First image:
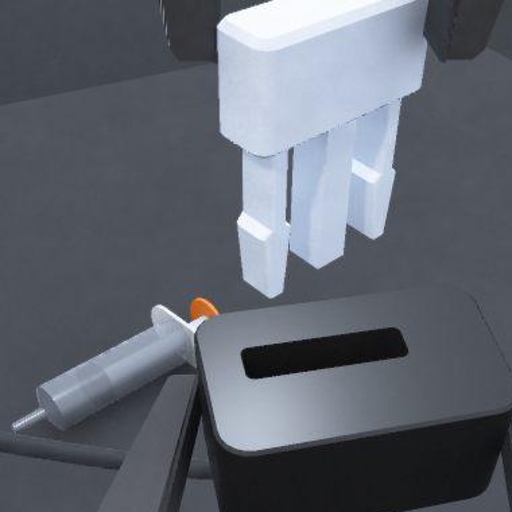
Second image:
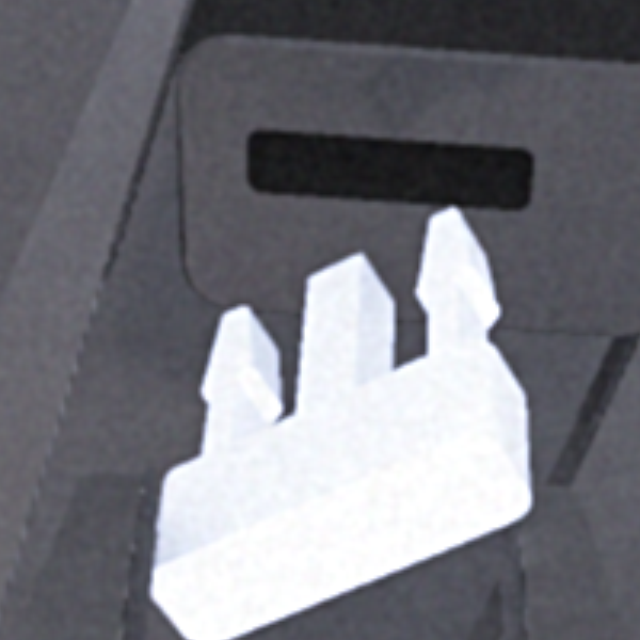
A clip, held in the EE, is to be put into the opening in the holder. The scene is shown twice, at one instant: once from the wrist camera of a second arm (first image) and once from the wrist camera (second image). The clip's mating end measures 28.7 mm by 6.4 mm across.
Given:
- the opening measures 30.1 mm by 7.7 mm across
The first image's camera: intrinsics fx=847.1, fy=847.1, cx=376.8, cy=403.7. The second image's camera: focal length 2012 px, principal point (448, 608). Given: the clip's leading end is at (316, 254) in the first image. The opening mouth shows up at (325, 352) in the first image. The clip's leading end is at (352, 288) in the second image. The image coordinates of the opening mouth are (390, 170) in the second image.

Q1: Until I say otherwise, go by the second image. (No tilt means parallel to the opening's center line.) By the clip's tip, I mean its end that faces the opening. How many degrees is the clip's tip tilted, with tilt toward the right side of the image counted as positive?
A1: -1.5°
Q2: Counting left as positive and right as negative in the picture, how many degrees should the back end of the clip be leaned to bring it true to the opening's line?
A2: 1.5°
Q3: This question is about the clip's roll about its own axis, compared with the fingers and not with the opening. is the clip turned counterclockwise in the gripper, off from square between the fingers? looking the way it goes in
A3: yes
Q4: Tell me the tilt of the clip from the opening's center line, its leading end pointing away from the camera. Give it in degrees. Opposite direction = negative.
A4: +2.8
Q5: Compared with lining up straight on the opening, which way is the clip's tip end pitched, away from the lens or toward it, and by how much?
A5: Away from the lens, 2.8°
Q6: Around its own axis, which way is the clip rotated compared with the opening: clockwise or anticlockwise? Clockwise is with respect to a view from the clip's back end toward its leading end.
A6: Anticlockwise
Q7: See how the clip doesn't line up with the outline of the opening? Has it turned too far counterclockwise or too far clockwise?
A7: counterclockwise
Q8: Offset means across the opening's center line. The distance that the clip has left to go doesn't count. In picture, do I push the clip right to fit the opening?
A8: Yes
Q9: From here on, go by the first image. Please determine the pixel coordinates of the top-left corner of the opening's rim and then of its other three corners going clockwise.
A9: (238, 348), (398, 326), (410, 355), (247, 380)
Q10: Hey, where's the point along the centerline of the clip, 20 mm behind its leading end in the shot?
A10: (324, 142)
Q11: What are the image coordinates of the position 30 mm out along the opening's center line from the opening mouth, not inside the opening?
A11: (335, 218)
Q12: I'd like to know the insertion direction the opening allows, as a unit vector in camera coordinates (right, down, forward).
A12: [-0.09, 0.64, 0.76]
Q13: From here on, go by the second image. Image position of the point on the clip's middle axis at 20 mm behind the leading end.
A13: (344, 408)
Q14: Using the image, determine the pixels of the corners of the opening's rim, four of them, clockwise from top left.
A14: (246, 128), (536, 148), (529, 212), (247, 192)
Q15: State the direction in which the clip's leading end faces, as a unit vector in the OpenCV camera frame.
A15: [0.00, -0.66, 0.75]
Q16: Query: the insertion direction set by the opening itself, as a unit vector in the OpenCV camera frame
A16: [0.03, -0.69, 0.72]
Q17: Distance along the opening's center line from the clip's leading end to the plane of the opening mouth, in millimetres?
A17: 23 mm
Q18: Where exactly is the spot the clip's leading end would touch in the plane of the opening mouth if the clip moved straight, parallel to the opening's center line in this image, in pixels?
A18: (366, 163)
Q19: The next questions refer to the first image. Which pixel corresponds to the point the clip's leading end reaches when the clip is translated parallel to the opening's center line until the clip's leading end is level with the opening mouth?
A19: (311, 351)
